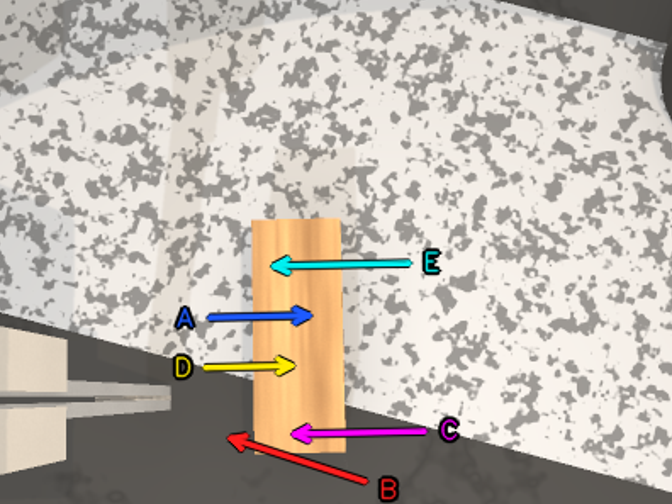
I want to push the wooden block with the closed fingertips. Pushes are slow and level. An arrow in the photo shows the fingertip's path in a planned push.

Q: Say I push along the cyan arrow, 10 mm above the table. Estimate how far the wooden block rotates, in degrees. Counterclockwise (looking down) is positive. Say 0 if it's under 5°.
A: 35
